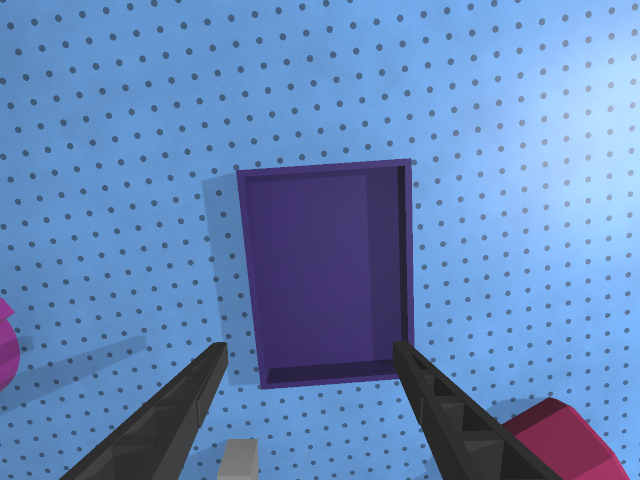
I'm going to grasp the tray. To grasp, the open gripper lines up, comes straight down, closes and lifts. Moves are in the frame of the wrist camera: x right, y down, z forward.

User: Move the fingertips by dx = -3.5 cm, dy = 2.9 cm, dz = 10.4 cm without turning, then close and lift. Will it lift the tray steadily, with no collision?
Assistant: Yes.

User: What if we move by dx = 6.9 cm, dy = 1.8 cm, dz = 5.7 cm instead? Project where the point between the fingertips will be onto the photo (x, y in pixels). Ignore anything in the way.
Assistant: [445, 351]

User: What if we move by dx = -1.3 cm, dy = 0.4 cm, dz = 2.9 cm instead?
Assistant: [284, 340]

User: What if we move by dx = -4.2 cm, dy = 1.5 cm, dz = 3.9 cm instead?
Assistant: [224, 355]

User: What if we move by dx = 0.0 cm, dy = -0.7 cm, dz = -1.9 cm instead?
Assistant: [309, 351]
